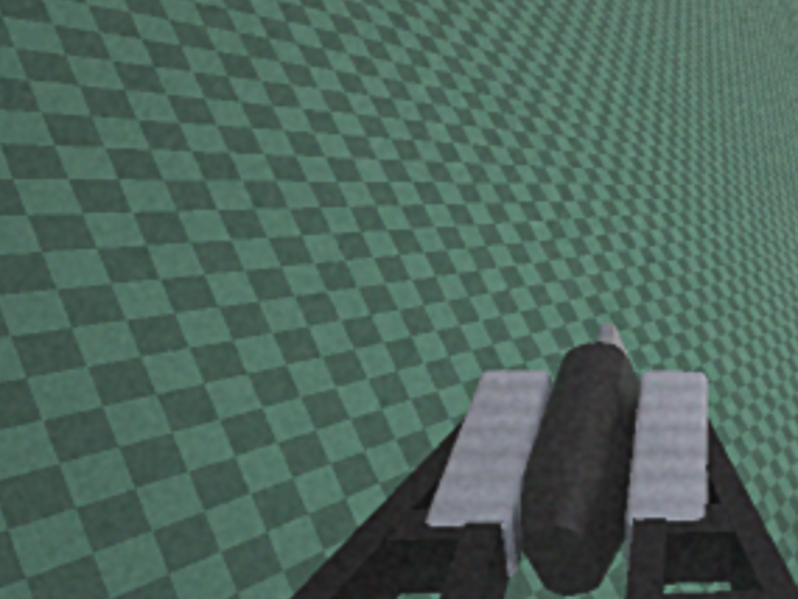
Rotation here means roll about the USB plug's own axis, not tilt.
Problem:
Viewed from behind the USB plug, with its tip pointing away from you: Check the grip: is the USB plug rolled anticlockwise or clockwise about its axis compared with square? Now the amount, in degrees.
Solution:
18 degrees anticlockwise
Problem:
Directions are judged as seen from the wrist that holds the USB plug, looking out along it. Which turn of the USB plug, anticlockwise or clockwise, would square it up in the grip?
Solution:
Clockwise
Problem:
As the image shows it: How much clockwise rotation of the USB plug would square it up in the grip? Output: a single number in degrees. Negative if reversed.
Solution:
18
